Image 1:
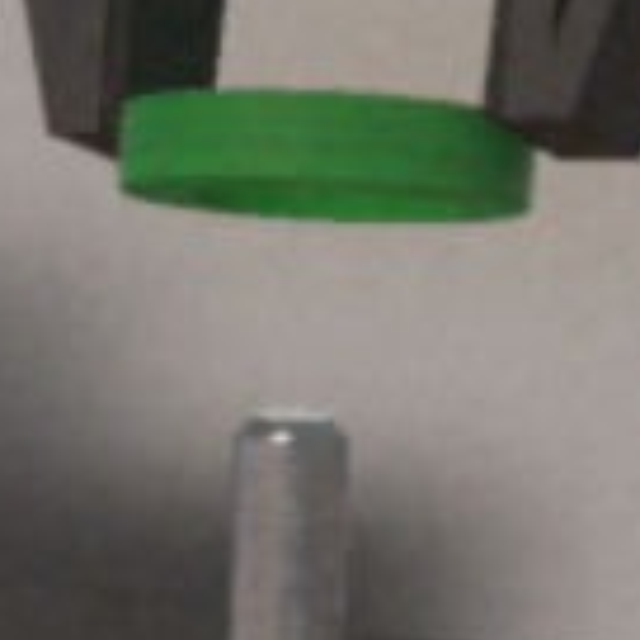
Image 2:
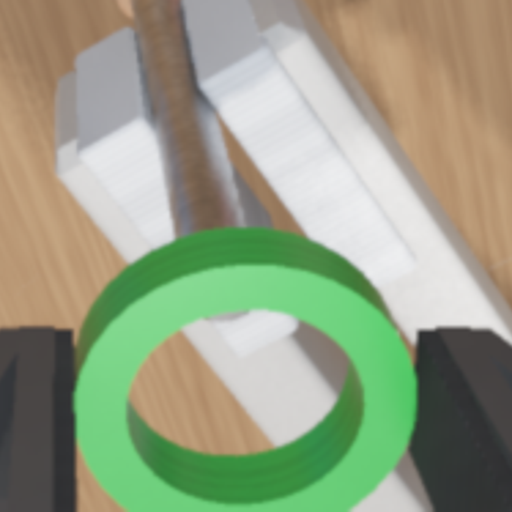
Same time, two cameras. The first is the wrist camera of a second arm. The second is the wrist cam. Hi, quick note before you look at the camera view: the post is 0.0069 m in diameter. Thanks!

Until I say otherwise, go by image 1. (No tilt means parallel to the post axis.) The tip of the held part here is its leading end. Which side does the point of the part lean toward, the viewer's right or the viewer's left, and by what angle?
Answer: The viewer's left, 2°
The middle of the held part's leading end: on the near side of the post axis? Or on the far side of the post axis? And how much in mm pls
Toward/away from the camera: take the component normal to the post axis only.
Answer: Far side, 6 mm
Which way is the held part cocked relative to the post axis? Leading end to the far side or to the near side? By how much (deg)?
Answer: Near side, 7°
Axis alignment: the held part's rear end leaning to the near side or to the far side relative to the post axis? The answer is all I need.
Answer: Far side
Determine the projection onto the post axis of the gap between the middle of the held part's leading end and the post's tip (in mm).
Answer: 12 mm
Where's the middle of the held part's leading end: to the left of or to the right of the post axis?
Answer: Right
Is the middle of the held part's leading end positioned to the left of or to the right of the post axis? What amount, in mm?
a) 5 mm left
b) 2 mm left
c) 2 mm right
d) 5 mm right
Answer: c
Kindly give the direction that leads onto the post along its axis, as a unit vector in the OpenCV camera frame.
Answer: [-0.02, 0.95, 0.31]
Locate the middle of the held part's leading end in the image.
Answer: x=323, y=203
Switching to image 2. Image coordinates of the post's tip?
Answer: x=225, y=302
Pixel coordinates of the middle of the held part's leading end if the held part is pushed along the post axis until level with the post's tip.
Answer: x=211, y=254
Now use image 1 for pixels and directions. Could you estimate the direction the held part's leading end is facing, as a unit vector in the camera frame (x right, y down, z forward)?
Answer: [-0.05, 0.98, 0.19]
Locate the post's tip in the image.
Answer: x=291, y=415
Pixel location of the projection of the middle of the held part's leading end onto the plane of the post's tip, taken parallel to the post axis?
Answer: x=317, y=405
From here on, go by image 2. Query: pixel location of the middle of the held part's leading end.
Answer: x=235, y=364
